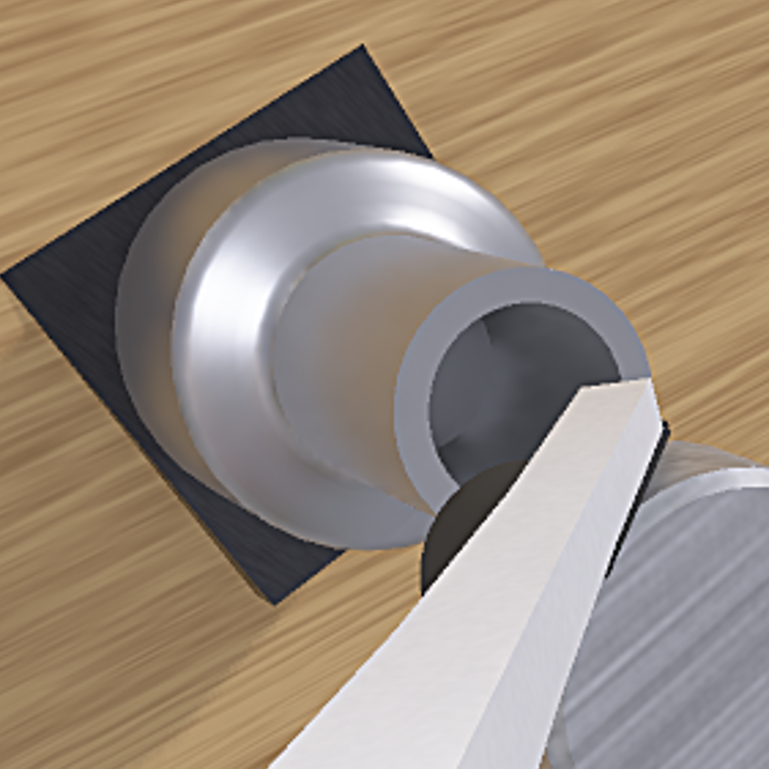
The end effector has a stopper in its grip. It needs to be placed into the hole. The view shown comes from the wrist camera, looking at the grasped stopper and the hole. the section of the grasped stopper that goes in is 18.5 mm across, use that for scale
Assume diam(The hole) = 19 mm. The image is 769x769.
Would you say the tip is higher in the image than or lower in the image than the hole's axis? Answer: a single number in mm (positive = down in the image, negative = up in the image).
12.0
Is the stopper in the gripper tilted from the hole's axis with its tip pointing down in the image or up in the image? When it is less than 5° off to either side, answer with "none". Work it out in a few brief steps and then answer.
Tip at (523, 565)
20 mm back along its center line: (666, 637)
If it were straight, that would be at (664, 635)
The difference has a component of 1.1 px down in the image
At about 15.11 px/mm, that's 1.1 / 15.11 = 0.1 mm
Its tail end leans asin(0.1 / 20) = 0° that way
Answer: none
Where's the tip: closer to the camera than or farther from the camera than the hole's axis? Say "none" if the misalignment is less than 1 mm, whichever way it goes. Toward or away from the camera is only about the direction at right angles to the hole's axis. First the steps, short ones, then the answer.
Tip at (523, 565), hole at (530, 409)
Gap along the axis ≈ 28.1 mm
Pushed straight in, it lands at (370, 489)
Its miss has a component of 114.8 px closer to the camera
Scale that way ≈ 10.77 px/mm
Offset = 114.8 / 10.77 = 10.7 mm
Answer: Closer
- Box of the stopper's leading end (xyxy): [419, 459, 619, 668]
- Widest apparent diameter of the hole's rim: 211 px
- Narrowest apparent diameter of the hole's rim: 193 px
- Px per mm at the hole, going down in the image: 11.1
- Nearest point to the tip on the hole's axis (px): (697, 469)
